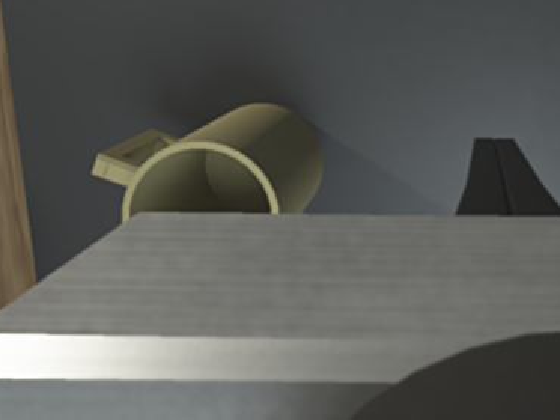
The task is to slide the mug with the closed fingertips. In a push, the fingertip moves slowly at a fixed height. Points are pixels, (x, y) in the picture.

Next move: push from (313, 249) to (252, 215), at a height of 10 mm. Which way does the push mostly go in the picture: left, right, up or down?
left

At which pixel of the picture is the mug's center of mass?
(232, 179)

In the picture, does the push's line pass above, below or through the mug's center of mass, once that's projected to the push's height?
Below it

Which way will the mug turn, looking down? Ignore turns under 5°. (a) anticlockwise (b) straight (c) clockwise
c
